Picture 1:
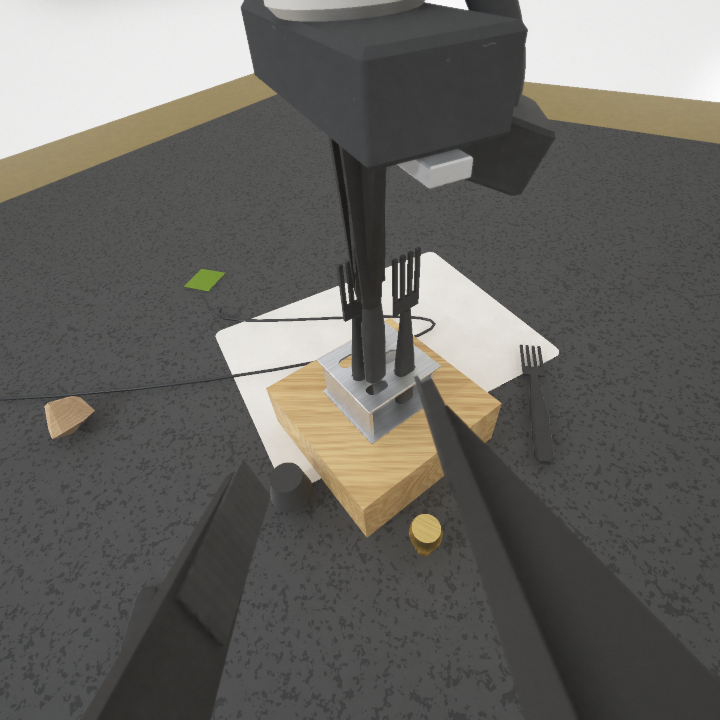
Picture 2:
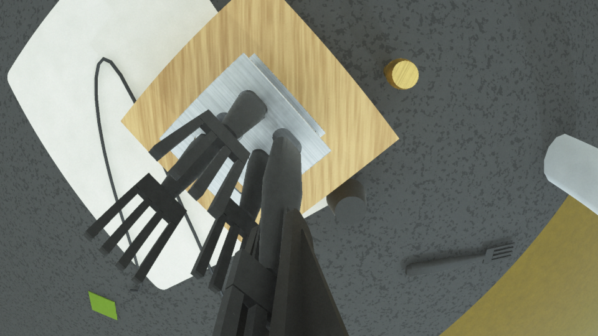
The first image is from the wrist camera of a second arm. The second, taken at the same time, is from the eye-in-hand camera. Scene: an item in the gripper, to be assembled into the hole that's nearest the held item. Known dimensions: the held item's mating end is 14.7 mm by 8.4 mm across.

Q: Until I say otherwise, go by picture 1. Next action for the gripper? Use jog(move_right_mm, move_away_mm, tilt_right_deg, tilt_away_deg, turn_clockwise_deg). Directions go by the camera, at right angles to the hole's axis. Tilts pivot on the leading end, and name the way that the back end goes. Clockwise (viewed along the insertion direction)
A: jog(0.3, 0.3, 0, 0, 0)

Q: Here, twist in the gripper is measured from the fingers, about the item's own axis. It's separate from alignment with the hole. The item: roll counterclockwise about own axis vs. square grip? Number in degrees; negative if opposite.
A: 13

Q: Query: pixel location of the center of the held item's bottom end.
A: [375, 379]

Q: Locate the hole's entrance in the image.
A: [376, 386]

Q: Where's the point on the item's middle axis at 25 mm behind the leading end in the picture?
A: [374, 352]

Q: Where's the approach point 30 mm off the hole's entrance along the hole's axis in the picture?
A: [375, 355]

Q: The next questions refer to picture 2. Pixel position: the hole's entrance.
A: [286, 143]

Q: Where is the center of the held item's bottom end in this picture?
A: [287, 148]

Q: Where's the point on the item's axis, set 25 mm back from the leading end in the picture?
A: [284, 167]

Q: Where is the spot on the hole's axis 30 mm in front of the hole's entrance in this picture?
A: [284, 164]

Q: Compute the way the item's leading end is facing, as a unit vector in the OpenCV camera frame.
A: [0.00, -0.35, 0.94]

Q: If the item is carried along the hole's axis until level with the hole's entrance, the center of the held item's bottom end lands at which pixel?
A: [287, 143]

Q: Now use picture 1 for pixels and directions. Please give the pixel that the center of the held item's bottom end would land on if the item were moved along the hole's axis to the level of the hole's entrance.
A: [376, 387]
